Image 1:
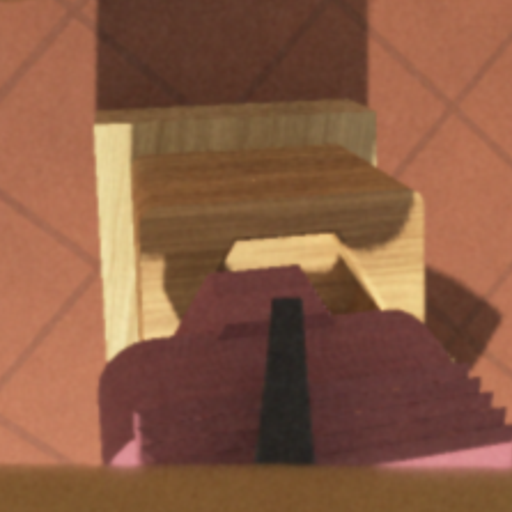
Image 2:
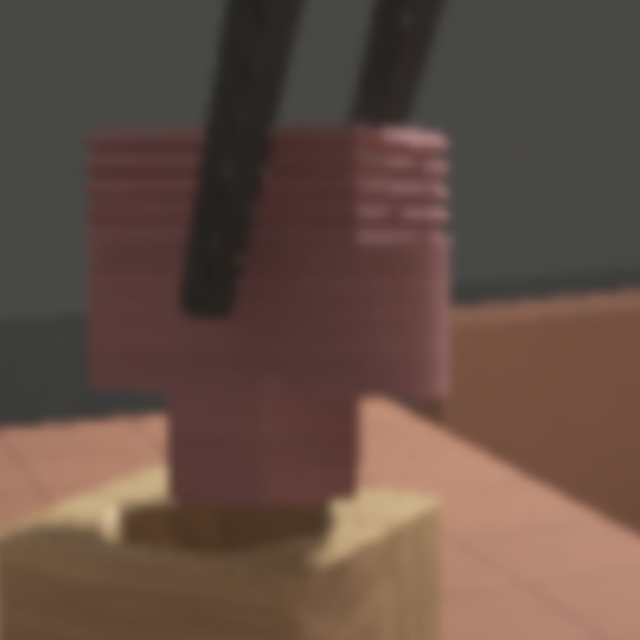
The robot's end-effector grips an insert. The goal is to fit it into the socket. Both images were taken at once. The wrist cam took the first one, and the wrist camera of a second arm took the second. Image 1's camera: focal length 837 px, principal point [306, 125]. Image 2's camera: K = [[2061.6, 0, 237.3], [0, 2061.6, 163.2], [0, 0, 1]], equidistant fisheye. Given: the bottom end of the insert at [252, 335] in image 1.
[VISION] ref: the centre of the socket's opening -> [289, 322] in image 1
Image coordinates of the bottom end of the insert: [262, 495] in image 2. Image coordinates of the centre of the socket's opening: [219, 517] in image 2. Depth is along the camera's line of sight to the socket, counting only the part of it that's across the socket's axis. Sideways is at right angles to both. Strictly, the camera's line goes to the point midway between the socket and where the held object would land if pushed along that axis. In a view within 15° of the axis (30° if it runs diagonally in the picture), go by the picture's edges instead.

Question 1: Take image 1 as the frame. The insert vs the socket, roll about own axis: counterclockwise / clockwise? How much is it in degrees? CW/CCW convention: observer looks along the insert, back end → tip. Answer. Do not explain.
0 deg

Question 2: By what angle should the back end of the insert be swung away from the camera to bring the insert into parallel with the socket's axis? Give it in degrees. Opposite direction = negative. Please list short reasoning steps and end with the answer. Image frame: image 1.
Tip at [252, 335]
10 mm back along its center line: [265, 367]
If it were straight, that would be at [263, 360]
The difference has a component of 8.2 px farther from the camera
At about 5.75 px/mm, that's 8.2 / 5.75 = 1.4 mm
Its back end leans asin(1.4 / 10) = 8° that way, so its tip points closer to the camera
Answer: -8

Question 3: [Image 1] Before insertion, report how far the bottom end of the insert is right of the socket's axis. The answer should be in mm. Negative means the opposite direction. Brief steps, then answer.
Tip at [252, 335], socket at [289, 322]
Gap along the axis ≈ 4.2 mm
Pushed straight in, it lands at [248, 326]
Its miss has a component of 38.2 px left
Scale that way ≈ 5.72 px/mm
Offset = 38.2 / 5.72 = 6.7 mm
Answer: -6.7
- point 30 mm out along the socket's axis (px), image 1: [333, 400]
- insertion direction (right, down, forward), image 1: [-0.23, -0.15, 0.96]
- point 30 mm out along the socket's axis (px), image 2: [212, 311]
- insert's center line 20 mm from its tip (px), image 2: [264, 353]
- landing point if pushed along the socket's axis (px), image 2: [263, 523]
